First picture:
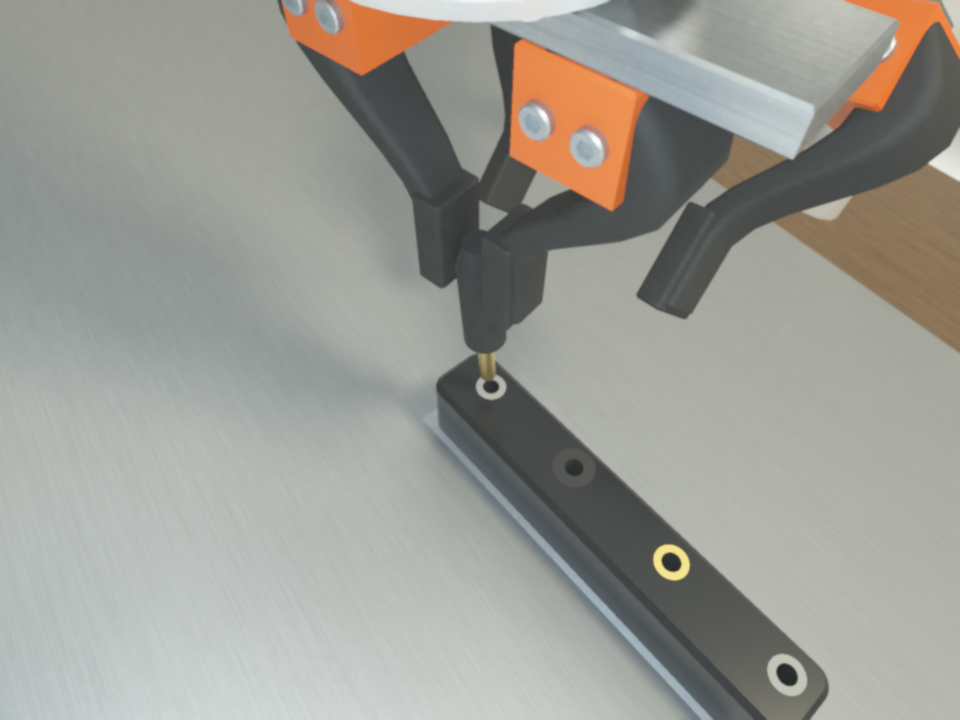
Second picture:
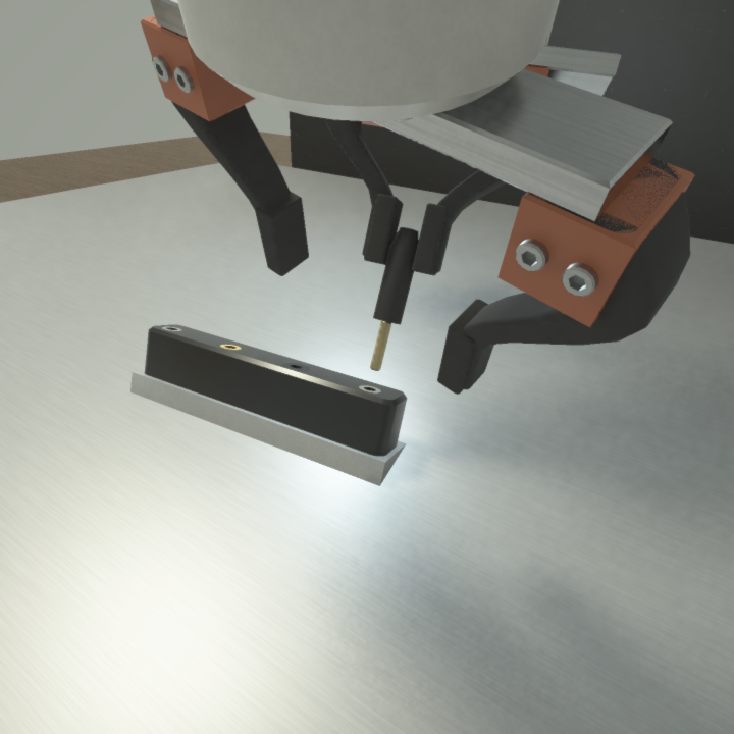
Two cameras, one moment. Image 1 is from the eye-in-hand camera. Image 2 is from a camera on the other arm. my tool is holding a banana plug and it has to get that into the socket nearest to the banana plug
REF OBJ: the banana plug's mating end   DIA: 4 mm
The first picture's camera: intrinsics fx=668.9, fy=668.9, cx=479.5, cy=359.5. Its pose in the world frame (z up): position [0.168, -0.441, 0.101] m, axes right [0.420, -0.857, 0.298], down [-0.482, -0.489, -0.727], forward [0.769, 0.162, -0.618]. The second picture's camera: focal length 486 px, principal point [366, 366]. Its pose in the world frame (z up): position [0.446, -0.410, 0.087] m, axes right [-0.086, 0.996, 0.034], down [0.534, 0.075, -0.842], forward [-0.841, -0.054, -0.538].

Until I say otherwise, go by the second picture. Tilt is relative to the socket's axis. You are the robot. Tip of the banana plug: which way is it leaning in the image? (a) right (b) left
b
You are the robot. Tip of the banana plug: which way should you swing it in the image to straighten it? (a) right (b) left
a
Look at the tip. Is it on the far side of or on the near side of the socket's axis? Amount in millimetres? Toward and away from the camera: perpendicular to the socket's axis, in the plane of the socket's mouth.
1.5 mm to the far side
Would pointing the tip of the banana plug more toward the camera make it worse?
Yes
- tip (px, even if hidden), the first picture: [488, 375]
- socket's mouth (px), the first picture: [491, 386]
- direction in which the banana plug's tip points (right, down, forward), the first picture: [0.05, 0.54, 0.84]
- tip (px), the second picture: [374, 370]
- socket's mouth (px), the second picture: [369, 389]
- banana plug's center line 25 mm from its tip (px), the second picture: [391, 301]
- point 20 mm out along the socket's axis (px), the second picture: [380, 335]
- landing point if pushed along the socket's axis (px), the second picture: [371, 388]
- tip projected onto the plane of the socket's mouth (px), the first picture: [487, 390]
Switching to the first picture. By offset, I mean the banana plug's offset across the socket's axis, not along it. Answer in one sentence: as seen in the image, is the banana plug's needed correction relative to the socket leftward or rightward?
Its needed correction is rightward.
